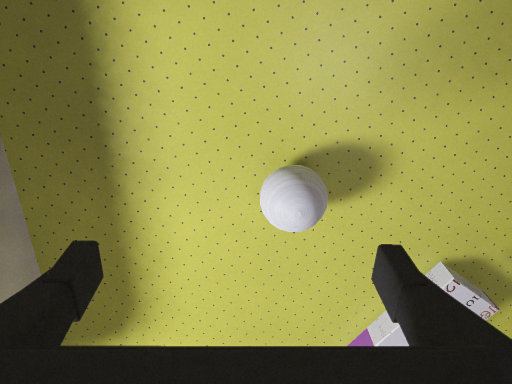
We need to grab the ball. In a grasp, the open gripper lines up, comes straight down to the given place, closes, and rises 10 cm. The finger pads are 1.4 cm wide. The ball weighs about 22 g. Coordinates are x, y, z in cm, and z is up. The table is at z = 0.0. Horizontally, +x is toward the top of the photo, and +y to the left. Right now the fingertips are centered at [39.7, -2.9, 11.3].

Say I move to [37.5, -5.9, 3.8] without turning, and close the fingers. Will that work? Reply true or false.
false
